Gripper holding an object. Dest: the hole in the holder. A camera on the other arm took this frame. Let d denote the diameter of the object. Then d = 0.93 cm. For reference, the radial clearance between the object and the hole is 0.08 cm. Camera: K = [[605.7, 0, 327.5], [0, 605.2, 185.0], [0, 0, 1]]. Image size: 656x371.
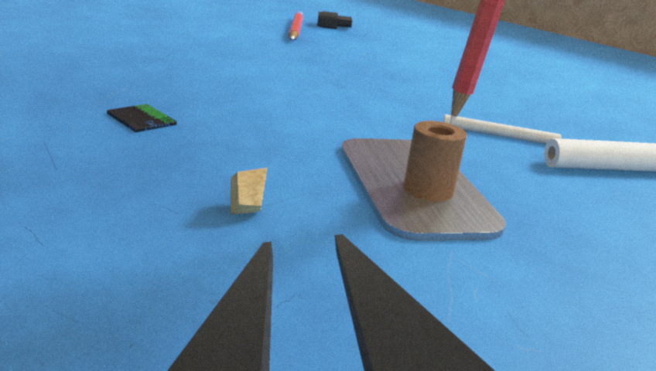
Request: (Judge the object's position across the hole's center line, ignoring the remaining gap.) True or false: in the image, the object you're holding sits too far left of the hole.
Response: False

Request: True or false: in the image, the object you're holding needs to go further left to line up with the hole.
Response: True

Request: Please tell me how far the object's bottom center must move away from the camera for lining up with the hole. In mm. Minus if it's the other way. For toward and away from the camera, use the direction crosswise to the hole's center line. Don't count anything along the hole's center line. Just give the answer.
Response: 0.7

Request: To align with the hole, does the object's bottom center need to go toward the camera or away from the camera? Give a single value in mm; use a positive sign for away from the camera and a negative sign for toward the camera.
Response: 0.7

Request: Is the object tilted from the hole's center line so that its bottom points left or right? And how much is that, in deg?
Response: 6° left

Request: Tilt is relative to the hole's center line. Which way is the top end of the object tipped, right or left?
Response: It's tipped right.

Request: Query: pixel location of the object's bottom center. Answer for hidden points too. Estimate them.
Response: (451, 123)

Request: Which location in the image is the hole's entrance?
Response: (440, 129)

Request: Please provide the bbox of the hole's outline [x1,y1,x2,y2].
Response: [428, 125, 453, 134]

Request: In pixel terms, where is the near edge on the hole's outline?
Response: (439, 133)

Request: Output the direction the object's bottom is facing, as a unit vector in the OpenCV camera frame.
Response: [-0.23, 0.89, 0.40]

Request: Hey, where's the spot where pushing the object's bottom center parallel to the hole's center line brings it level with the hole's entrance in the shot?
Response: (449, 131)

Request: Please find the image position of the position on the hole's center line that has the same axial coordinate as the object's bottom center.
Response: (442, 121)

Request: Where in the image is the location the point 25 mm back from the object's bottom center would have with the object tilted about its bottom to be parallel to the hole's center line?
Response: (463, 67)

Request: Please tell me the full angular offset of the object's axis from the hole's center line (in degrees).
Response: 7
